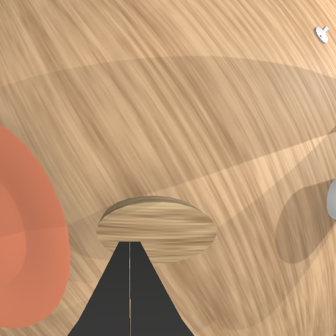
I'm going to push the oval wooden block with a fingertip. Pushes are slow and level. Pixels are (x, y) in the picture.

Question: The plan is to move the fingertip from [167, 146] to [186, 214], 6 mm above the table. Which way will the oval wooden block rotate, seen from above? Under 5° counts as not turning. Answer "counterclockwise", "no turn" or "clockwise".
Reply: clockwise
